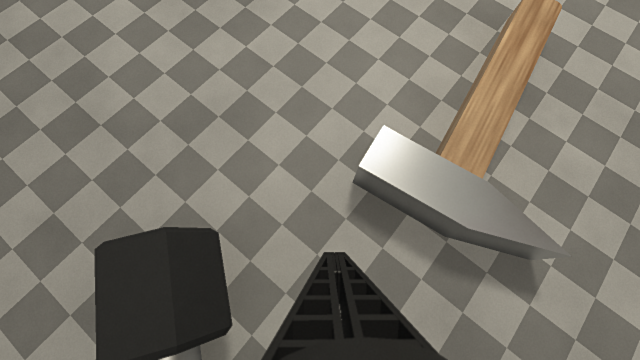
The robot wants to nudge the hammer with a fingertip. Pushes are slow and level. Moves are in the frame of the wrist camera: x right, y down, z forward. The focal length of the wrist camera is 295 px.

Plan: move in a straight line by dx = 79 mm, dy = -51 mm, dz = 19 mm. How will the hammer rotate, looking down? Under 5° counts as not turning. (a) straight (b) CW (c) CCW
a

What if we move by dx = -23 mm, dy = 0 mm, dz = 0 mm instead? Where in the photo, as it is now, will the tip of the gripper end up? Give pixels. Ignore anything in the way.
(288, 266)

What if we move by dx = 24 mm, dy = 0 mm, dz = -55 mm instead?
(417, 318)

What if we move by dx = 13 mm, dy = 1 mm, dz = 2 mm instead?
(359, 268)

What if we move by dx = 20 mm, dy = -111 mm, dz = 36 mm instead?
(362, 70)
